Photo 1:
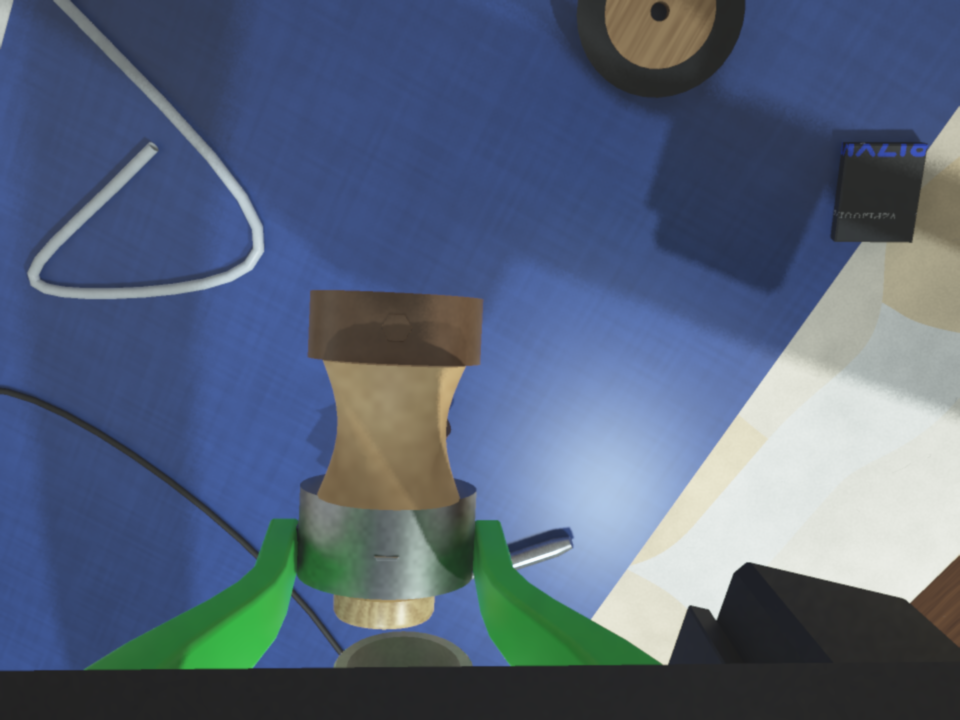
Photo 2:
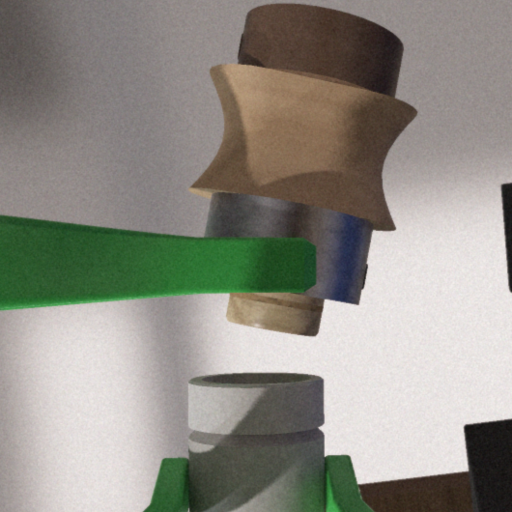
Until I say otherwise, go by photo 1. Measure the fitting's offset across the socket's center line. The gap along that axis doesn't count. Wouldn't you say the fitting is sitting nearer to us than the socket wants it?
No

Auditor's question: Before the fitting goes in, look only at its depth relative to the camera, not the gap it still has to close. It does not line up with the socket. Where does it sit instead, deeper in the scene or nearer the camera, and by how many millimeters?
Deeper in the scene, 3 mm

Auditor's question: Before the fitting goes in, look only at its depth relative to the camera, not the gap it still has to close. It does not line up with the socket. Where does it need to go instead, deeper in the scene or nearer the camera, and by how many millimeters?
Nearer the camera, 3 mm

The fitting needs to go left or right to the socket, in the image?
Right

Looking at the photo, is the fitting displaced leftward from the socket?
Yes

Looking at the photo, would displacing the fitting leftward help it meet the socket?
No

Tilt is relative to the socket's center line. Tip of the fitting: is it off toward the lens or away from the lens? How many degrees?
Toward the lens, 11°

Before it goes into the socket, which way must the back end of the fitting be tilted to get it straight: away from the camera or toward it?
The back end must be tilted 11° toward the camera.
